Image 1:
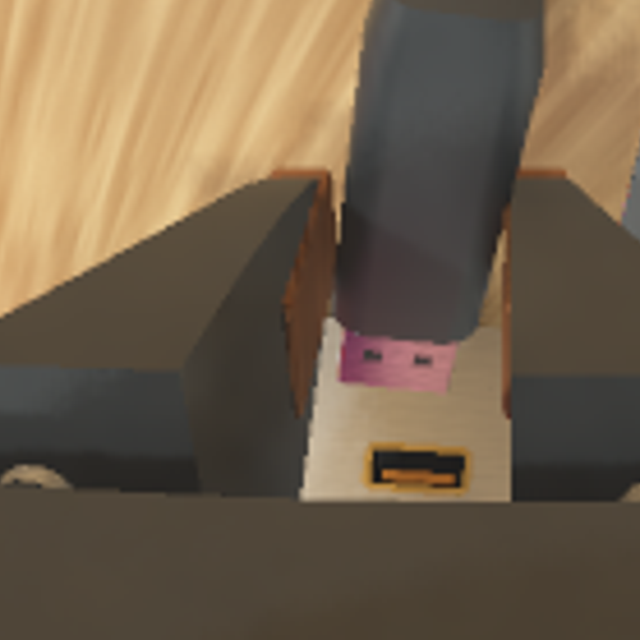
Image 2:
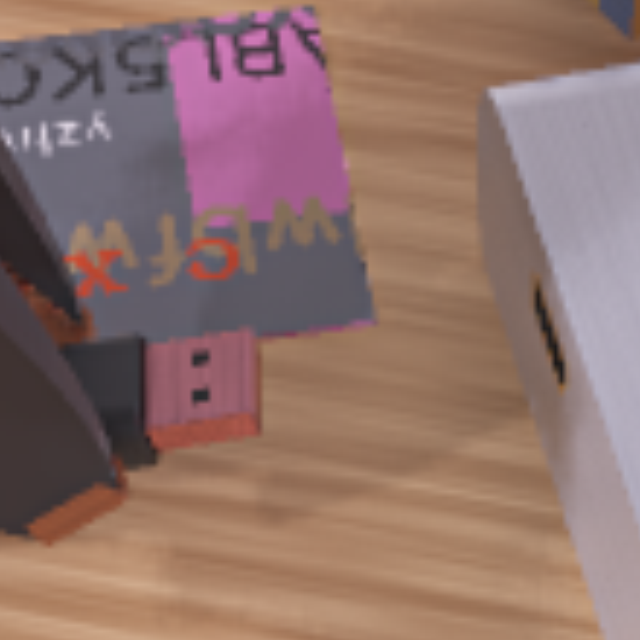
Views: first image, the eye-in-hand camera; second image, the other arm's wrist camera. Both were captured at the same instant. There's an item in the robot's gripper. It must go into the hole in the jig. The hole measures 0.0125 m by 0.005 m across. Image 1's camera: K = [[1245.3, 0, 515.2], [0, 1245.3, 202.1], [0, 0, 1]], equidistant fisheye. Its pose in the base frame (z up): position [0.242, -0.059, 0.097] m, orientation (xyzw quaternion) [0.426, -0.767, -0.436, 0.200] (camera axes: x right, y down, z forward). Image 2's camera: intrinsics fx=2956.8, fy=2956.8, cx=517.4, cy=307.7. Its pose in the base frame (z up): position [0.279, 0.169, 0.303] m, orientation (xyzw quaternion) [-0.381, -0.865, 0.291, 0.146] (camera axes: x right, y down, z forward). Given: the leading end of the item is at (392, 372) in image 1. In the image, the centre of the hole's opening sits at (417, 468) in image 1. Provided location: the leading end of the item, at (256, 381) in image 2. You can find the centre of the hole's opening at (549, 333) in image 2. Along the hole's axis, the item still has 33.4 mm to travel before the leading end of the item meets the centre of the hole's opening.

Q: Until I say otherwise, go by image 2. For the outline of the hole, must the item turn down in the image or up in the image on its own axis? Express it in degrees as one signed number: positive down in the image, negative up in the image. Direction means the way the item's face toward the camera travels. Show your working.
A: Across its leading end, its midline runs from (256, 339) to (257, 423)
Matched to the hole, that would run from (255, 337) to (258, 425)
So it's rolled about 4° up in the image
Final answer: 4
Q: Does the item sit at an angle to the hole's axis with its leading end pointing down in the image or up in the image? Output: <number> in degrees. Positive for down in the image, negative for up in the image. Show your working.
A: Leading end at (256, 381)
10 mm back along its center line: (168, 395)
If it were straight, that would be at (167, 397)
The difference has a component of 1.9 px up in the image
At about 9.1 px/mm, that's 1.9 / 9.1 = 0.2 mm
Its tail end leans asin(0.2 / 10) = 1° that way, so its leading end points down in the image
Final answer: 1
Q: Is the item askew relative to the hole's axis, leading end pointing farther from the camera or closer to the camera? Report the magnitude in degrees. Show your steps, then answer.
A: If it were straight, the item would be seen about 85° from end-on
It's seen about 100° from end-on
Its tail end leans 100 - 85 = 15° farther from the camera, so its leading end points closer to the camera
Final answer: Closer, 15°
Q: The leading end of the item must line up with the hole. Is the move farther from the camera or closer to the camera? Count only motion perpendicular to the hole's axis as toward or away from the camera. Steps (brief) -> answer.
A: Image 2: leading end at (256, 381), hole at (549, 333)
Image 1: leading end at (392, 372), hole at (417, 468)
Let g be the gap along the axis, d the offset away from image 2's camera, and s the offset downward in image 2
s ≈ -0.8 mm
In image 2 it looks 32.6 mm out along the axis: 0.98 g + 0.19 d = 32.6
In image 1 it looks -0.4 mm across the axis (right is positive): 0.8 d - 0.59 s = -0.4
Solving: g = 33.5 mm, d = -1.1 mm
Final answer: Farther
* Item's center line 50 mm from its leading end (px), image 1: (460, 10)
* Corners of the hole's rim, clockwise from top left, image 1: (373, 448), (465, 454), (462, 489), (369, 482)
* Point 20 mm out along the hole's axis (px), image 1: (404, 409)
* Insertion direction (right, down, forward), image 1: [0.01, 0.54, 0.84]
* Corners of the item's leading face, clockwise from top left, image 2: (251, 326), (261, 351), (262, 436), (252, 411)
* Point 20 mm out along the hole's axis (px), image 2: (375, 366)
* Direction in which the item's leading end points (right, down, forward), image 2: [0.98, -0.16, -0.09]
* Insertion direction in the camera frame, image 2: [0.97, -0.18, 0.18]
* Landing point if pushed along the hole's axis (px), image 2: (549, 326)
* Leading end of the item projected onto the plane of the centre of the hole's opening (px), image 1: (416, 477)
